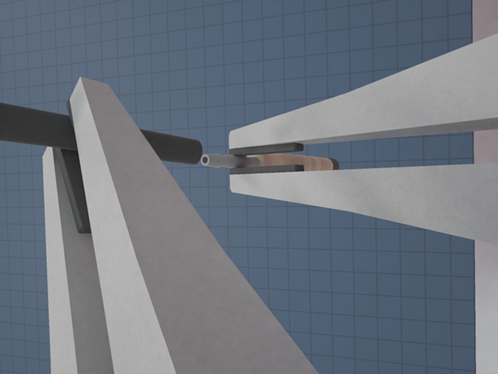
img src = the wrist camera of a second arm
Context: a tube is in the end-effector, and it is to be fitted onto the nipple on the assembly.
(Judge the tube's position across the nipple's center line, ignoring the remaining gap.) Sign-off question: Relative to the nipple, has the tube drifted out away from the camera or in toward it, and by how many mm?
In toward the camera, 5.7 mm

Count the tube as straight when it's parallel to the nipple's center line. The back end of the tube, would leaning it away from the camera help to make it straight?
No

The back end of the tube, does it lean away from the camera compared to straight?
Yes

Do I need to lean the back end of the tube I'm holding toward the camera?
Yes.

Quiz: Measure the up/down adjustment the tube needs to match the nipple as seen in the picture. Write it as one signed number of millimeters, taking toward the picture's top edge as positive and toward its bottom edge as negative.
-2.1 mm

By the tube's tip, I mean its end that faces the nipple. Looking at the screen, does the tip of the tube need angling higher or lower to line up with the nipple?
Higher

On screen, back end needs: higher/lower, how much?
Lower, 3.7°
